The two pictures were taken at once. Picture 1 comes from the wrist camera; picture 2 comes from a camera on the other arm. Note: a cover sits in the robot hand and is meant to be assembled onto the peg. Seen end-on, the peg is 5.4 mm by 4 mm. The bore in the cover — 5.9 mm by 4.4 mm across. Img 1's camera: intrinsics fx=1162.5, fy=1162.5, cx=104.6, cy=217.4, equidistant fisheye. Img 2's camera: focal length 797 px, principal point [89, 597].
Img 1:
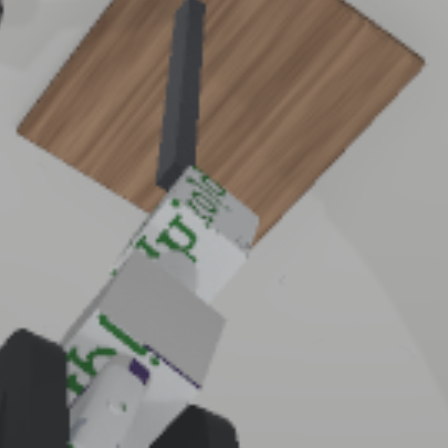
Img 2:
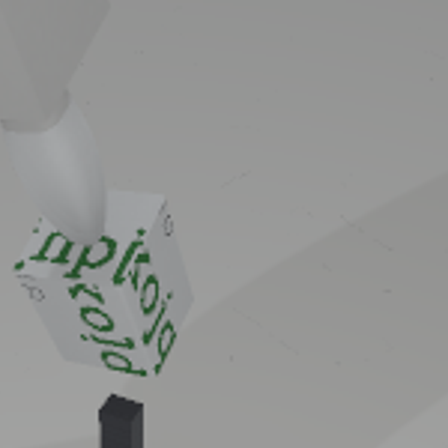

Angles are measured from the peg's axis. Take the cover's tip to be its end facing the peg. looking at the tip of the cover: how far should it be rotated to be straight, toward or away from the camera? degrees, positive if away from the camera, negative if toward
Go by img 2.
-10°
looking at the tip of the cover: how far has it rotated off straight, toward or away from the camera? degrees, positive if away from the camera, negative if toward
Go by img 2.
+10°
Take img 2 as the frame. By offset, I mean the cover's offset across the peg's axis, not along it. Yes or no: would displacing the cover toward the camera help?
Yes
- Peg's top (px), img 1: [174, 179]
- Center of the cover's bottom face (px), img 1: [197, 226]
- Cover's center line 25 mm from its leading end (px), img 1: [167, 284]
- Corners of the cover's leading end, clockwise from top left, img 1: [192, 162], [262, 219], [202, 288], [133, 234]
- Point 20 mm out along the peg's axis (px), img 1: [167, 253]
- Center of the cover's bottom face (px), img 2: [127, 329]
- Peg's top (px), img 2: [121, 407]
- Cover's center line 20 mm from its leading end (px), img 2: [80, 217]
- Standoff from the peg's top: 10.6 mm
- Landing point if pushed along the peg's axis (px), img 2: [128, 386]
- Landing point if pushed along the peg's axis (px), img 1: [199, 188]
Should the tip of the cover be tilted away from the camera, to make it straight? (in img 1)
No
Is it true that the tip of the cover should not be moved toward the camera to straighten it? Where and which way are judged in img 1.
No
